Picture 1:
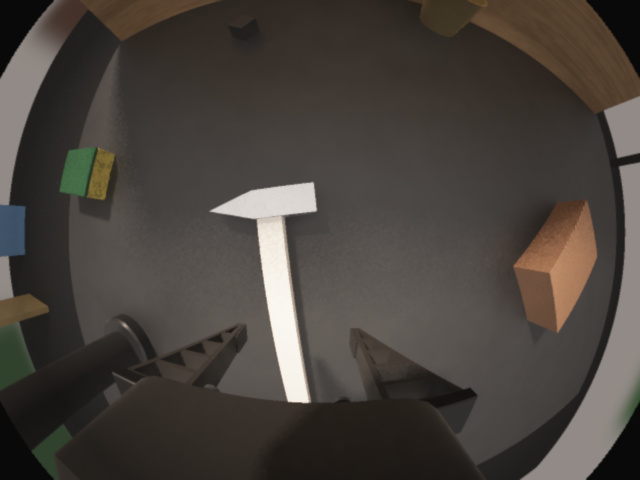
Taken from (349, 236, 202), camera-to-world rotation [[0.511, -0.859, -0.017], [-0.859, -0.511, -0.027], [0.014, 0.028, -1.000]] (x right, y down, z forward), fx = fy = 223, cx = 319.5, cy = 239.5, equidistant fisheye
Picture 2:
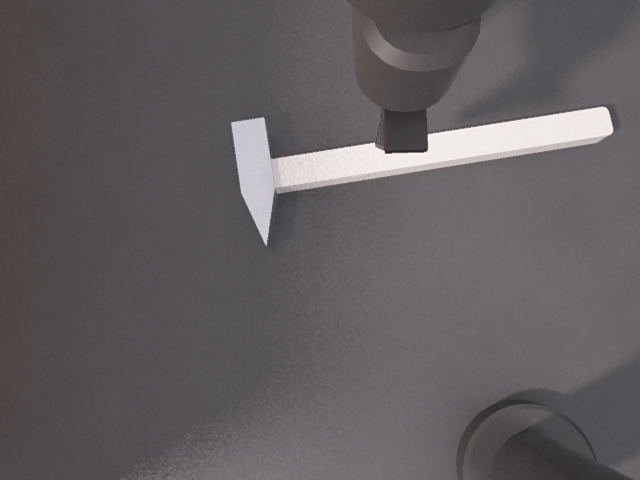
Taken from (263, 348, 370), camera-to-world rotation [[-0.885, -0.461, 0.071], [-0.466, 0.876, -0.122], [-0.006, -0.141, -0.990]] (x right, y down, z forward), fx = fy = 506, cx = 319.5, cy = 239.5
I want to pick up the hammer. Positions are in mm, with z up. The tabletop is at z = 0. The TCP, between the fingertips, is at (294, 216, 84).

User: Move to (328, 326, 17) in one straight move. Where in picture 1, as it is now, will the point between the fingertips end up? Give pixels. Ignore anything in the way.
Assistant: (217, 203)

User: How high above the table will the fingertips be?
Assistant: 17 mm

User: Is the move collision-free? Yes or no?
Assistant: No
